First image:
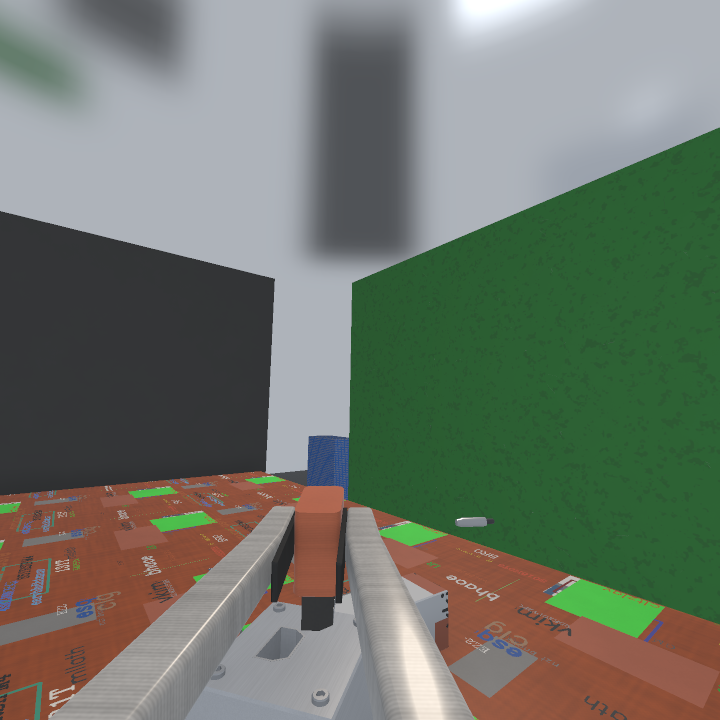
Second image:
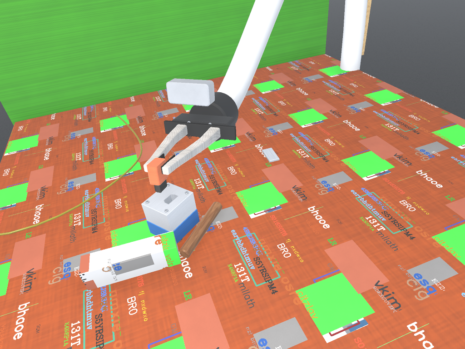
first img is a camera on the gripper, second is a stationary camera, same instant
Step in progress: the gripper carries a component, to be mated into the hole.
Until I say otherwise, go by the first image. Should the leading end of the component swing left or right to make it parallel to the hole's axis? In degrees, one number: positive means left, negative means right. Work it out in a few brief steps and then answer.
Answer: Leading end at [319, 612]
30 mm back along its center line: [320, 519]
If it were straight, that would be at [322, 515]
The difference has a component of 1.9 px left
At about 3.07 px/mm, that's 1.9 / 3.07 = 0.6 mm
Its tail end leans asin(0.6 / 30) = 1° that way, so its leading end points right
Final answer: 1
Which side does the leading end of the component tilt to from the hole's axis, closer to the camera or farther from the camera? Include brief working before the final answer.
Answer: If it were straight, the component would be seen about 63° from end-on
It's seen about 56° from end-on
Its tail end leans 63 - 56 = 7° closer to the camera, so its leading end points farther from the camera
Final answer: Farther
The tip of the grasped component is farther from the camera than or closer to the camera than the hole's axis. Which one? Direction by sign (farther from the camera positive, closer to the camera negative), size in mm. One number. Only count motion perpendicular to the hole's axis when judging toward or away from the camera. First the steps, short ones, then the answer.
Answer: The first image: leading end at [319, 612], hole at [282, 643]
The second image: leading end at [160, 189], hole at [170, 198]
Let g be the gap along the axis, d the offset away from the first image's camera, and s the offset to the right in the first image
s ≈ 11.7 mm
In the first image it looks 7.0 mm out along the axis: 0.87 g + 0.49 d - 0.02 s = 7.0
In the second image it looks 14.7 mm out along the axis: 0.78 g - 0.55 d + 0.29 s = 14.7
Solving: g = 11.1 mm, d = -4.9 mm
Final answer: -4.9
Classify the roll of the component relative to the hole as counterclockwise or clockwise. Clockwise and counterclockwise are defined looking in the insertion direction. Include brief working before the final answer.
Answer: Across its leading end, its midline runs from [305, 612] to [334, 613]
Matched to the hole, that would run from [306, 610] to [333, 615]
So it's rolled about 16° counterclockwise
Final answer: Counterclockwise
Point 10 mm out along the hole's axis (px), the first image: [283, 610]
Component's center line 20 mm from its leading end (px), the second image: [158, 174]
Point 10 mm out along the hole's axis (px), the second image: [168, 192]
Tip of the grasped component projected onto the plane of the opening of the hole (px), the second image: [162, 195]
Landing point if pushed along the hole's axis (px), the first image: [318, 650]
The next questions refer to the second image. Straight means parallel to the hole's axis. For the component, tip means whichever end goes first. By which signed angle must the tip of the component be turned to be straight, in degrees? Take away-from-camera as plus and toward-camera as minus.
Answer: +6°
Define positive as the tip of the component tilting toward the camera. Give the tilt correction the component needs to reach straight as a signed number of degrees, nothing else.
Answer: -6
